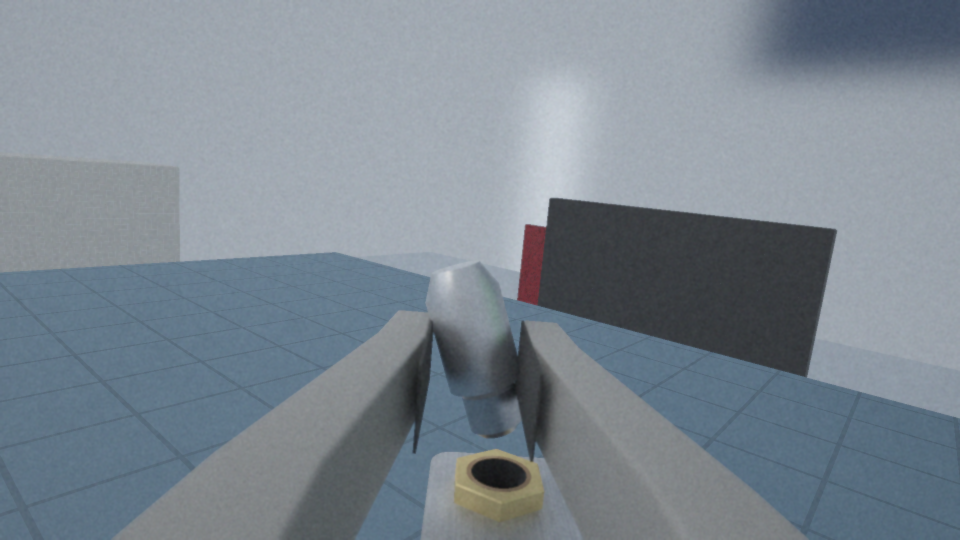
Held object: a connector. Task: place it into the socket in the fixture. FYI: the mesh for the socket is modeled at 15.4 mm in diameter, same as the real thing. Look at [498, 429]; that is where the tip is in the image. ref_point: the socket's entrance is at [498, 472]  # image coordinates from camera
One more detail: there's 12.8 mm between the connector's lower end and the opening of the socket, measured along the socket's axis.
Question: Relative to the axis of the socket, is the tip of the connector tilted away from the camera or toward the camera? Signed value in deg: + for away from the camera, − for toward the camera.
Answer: -2
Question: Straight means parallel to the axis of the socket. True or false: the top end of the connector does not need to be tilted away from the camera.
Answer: True
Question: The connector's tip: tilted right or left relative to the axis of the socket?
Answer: Right
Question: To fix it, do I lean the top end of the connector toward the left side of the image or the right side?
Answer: Right side
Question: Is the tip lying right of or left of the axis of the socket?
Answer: Left
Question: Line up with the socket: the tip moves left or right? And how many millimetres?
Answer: 1.2 mm right
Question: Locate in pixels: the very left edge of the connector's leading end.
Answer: [480, 433]
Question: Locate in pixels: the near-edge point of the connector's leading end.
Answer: [497, 437]
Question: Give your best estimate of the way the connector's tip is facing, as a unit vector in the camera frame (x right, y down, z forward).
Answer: [0.25, 0.96, 0.11]
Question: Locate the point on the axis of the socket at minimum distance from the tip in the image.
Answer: [503, 429]
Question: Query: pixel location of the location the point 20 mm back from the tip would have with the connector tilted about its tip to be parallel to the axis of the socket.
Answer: [506, 359]
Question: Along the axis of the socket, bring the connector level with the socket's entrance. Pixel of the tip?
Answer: [494, 472]
